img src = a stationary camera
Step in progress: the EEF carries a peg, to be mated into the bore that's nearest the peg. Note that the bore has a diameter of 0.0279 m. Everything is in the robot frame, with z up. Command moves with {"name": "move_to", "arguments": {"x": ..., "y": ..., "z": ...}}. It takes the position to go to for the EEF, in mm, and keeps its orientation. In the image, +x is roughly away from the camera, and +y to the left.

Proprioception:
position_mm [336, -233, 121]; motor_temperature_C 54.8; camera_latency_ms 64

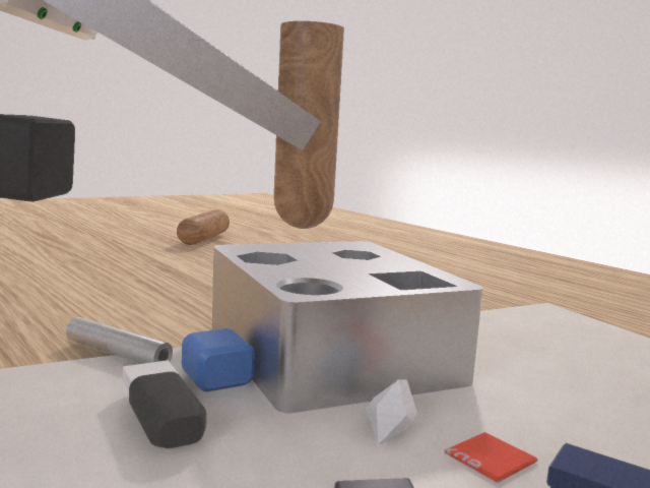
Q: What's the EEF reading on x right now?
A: 336 mm
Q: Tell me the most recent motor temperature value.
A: 54.8 C
